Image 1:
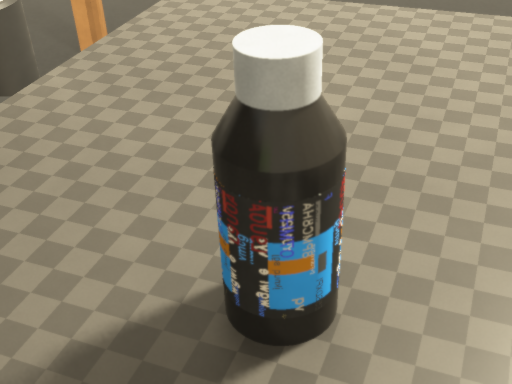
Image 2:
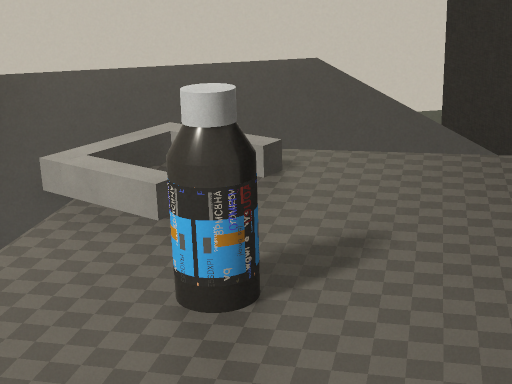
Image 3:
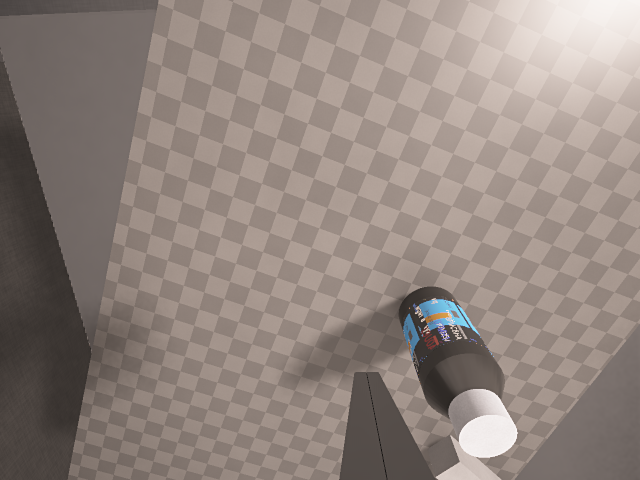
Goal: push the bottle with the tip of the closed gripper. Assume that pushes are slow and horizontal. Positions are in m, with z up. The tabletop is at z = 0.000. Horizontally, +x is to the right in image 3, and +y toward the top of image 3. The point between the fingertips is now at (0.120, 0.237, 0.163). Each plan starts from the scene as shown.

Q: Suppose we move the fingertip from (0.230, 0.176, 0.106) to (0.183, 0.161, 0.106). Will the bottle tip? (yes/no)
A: yes

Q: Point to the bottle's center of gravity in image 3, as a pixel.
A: (447, 353)

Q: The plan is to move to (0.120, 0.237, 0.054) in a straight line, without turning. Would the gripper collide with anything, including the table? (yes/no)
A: no
